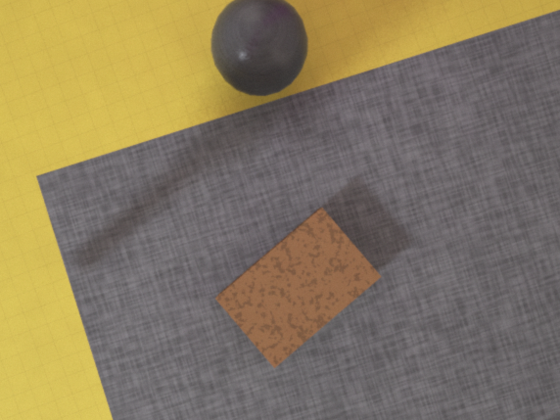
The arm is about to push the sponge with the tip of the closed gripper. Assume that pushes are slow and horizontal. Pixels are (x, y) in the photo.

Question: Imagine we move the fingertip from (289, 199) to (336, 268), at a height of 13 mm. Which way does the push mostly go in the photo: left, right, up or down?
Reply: down

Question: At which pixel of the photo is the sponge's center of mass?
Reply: (297, 285)

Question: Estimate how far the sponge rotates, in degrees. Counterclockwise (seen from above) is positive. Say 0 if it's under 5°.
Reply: -37
